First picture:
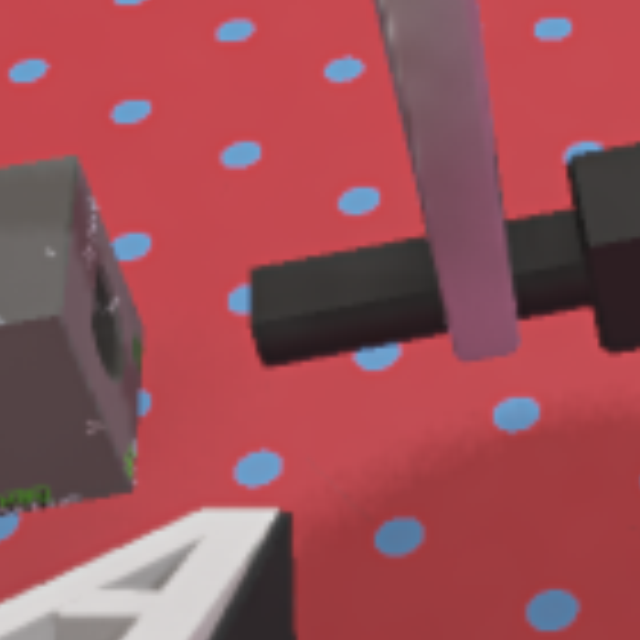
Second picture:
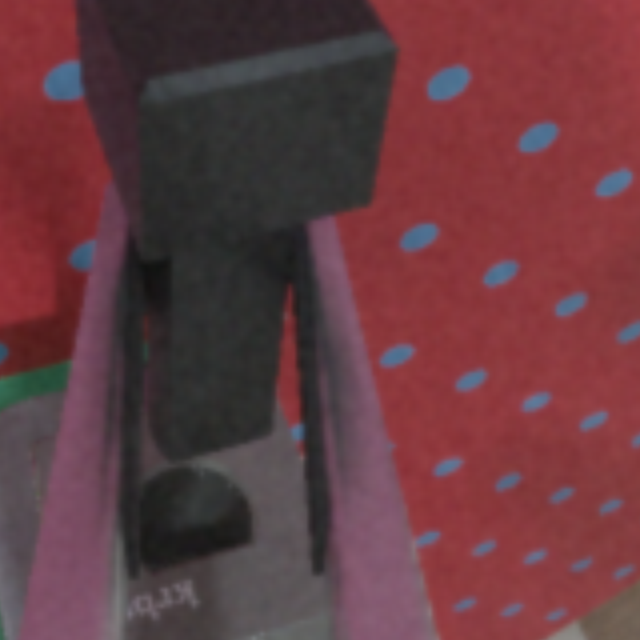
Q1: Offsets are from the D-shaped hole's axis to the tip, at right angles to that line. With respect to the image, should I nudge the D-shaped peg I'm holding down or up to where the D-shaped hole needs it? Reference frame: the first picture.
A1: up
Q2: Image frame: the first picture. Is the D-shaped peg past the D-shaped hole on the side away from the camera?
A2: No
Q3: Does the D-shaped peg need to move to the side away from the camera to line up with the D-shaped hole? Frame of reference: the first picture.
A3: Yes
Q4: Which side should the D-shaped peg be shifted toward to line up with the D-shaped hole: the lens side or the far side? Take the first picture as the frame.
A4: the far side
